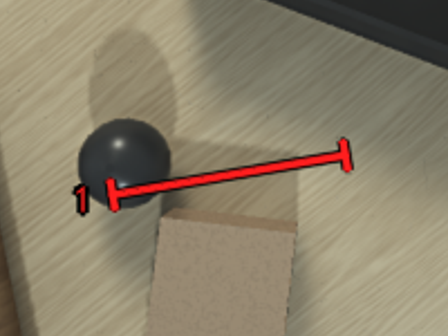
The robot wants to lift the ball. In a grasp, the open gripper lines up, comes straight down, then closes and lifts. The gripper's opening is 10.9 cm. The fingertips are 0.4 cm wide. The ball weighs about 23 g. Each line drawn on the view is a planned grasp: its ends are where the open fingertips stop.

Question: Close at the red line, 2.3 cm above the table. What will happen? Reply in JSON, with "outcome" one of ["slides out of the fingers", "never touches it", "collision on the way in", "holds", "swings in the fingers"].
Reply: {"outcome": "collision on the way in"}
